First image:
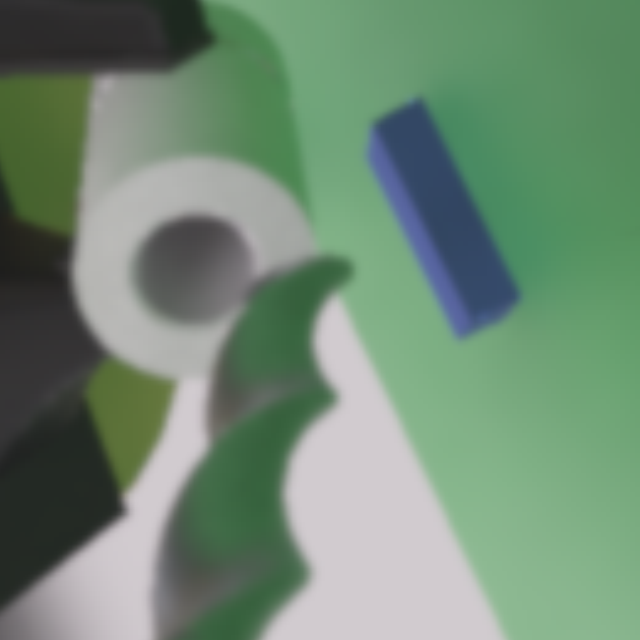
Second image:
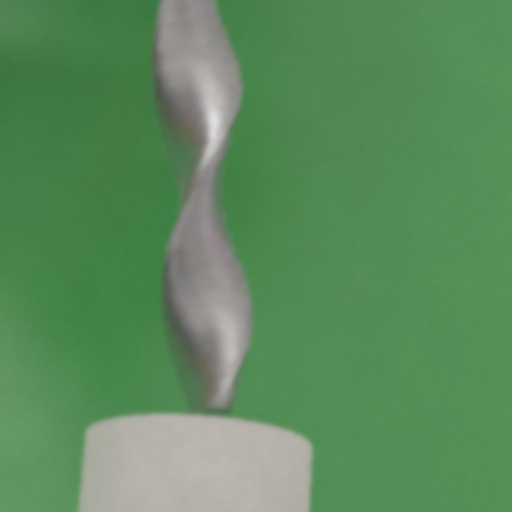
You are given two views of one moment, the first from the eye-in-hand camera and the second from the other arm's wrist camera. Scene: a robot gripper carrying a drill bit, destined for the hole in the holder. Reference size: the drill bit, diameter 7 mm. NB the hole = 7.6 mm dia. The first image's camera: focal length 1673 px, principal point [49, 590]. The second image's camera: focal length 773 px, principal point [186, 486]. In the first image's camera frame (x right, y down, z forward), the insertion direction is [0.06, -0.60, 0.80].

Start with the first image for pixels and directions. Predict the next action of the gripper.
Tilt the drill bit's rear end 8 degrees right and 5 degrees away from the camera, pivoting on its leading end. Shift the drill bit 6.2 mm left. Then push it straight in.
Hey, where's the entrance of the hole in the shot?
[195, 273]
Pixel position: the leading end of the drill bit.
[299, 284]
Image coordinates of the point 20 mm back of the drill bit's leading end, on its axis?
[263, 436]
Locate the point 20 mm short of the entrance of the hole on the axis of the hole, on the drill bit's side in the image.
[200, 442]
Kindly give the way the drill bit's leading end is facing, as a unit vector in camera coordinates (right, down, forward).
[0.21, -0.53, 0.82]
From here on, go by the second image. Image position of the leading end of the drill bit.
[211, 413]
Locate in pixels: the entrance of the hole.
[198, 443]
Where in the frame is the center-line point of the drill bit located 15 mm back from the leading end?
[202, 218]
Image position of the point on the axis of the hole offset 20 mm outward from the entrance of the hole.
[217, 170]
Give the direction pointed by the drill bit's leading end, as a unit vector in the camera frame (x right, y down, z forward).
[0.04, 1.00, -0.03]
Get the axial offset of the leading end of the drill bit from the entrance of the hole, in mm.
3.7
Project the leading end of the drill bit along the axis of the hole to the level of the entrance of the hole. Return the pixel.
[208, 461]
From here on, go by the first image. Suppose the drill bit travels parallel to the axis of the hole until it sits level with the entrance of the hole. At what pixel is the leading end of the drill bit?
[295, 257]
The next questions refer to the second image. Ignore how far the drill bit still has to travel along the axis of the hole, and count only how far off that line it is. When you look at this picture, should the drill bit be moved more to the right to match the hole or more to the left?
left
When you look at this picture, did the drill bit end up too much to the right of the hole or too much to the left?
right
